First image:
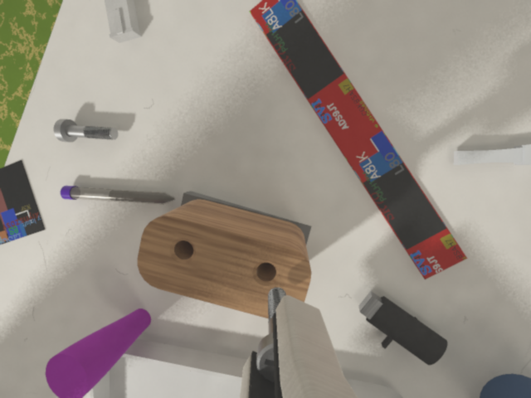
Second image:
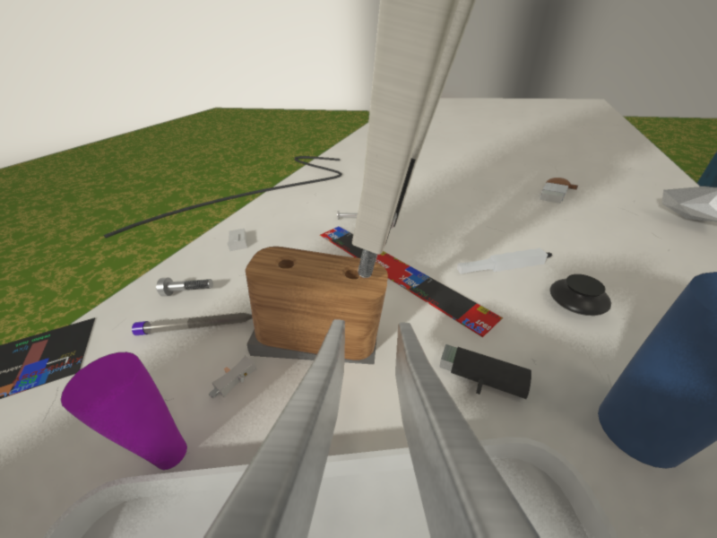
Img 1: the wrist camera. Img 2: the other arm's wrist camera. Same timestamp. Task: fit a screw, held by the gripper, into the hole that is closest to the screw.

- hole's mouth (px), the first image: [266, 273]
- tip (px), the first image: [277, 295]
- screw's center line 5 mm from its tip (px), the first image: [277, 301]
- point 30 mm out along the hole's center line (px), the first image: [260, 305]
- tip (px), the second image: [364, 273]
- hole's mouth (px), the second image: [352, 272]
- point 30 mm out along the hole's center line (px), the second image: [358, 226]
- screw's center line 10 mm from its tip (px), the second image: [368, 259]
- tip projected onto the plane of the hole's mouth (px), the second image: [363, 280]
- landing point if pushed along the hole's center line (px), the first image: [277, 289]
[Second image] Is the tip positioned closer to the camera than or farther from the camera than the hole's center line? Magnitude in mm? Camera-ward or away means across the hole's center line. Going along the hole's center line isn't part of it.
6.3 mm closer
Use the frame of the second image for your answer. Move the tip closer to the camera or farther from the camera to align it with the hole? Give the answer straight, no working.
farther
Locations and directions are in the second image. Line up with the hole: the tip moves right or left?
left
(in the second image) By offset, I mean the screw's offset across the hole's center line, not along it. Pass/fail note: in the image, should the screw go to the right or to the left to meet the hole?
To the left
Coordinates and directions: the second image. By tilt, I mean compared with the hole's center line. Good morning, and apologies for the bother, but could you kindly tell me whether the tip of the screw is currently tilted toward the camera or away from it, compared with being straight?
Away
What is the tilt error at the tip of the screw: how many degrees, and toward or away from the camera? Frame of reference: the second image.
4° away from the camera
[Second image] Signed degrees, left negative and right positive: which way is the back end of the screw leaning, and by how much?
+5°
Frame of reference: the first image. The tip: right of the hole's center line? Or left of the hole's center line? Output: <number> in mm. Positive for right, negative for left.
6.0
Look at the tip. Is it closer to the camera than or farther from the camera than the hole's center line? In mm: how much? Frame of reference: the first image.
6.9 mm farther
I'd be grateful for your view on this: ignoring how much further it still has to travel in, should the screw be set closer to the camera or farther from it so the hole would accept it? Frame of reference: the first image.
closer
